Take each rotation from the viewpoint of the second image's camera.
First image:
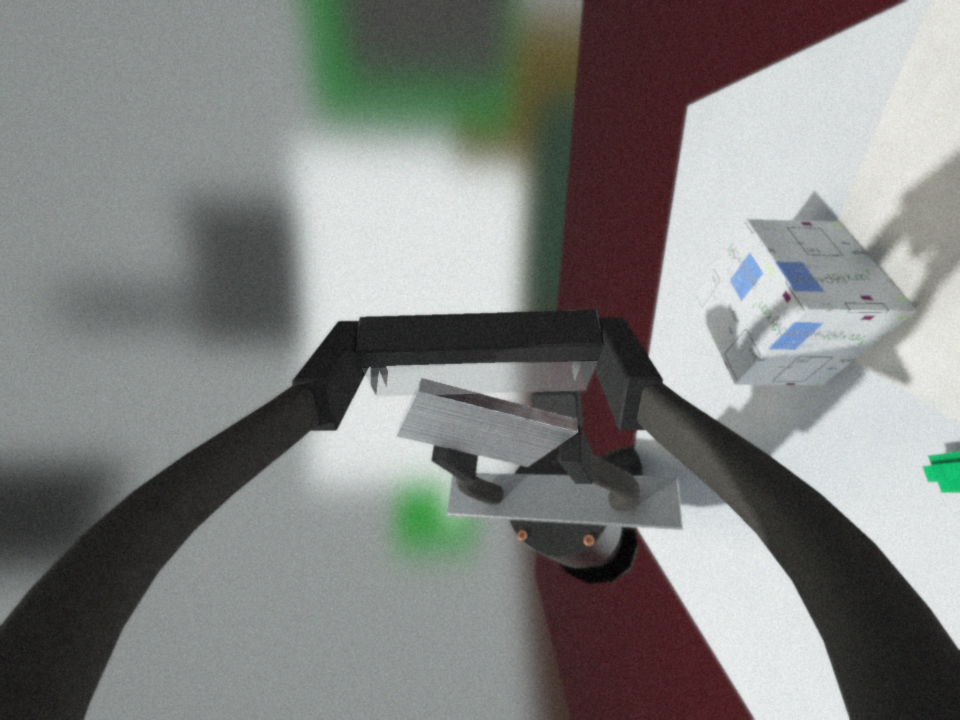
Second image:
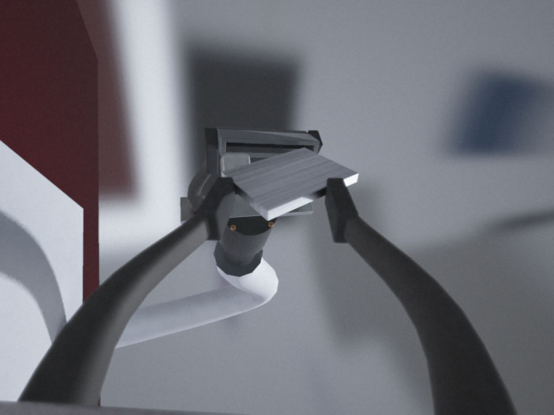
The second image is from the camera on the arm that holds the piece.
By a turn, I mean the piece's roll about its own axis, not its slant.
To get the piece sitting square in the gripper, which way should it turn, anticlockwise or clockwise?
Anticlockwise
